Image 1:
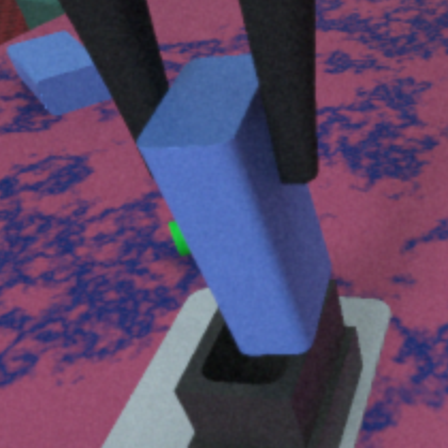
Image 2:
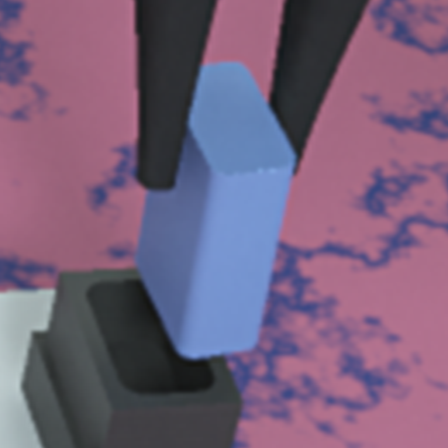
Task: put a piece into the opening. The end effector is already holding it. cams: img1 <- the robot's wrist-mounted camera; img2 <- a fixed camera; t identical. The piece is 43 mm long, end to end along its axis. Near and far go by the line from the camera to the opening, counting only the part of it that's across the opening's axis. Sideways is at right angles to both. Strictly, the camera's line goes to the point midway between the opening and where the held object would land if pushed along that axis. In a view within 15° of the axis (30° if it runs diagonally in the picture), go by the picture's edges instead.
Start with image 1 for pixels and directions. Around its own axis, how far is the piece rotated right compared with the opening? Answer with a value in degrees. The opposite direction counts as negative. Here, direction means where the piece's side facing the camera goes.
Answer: 4
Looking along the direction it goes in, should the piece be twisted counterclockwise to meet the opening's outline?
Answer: No.
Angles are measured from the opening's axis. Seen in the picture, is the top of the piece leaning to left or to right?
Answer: left
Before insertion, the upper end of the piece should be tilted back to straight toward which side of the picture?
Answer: Right
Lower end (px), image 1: (287, 304)
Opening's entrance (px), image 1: (260, 330)
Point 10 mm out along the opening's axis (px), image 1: (248, 294)
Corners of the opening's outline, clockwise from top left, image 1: (244, 282), (318, 287), (279, 386), (195, 379)
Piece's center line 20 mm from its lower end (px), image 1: (255, 222)
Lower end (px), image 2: (195, 299)
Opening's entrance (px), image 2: (149, 335)
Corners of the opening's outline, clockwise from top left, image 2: (80, 282), (173, 277), (220, 390), (124, 396)
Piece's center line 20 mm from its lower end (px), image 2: (211, 216)
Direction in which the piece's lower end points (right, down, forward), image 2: [0.03, 0.71, 0.70]
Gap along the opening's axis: 0.0070 m
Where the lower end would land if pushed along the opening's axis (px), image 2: (188, 329)
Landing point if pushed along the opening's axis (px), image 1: (295, 330)
